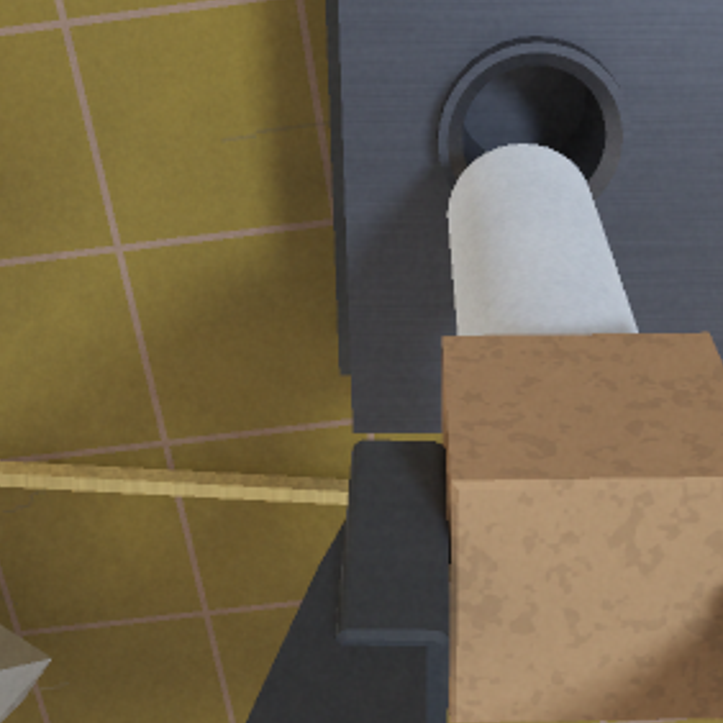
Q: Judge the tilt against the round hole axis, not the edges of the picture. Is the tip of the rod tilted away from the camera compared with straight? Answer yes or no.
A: no
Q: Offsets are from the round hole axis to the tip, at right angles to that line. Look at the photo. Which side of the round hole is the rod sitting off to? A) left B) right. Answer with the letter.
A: A
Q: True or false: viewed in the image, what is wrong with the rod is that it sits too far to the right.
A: False
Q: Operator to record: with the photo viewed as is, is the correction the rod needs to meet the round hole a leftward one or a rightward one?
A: Rightward
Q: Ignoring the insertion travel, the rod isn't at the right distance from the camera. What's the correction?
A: Bring it closer to the camera.
